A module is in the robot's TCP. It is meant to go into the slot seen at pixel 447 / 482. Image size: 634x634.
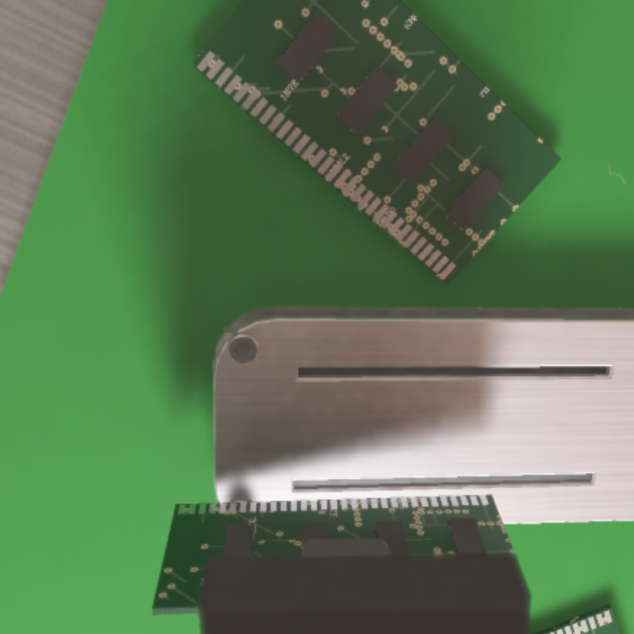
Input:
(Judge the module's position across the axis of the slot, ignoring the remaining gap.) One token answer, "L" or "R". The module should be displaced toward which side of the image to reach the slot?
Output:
R
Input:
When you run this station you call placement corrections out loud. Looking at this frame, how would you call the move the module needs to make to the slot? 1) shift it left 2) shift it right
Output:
2
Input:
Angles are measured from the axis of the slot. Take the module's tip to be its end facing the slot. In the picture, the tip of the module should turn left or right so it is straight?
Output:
left
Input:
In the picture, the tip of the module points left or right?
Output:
right
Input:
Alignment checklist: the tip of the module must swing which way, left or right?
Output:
left
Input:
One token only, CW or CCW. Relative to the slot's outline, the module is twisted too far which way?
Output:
CCW
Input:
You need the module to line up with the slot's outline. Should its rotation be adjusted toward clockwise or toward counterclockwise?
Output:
It should be adjusted toward clockwise.
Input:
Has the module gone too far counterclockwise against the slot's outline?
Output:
Yes
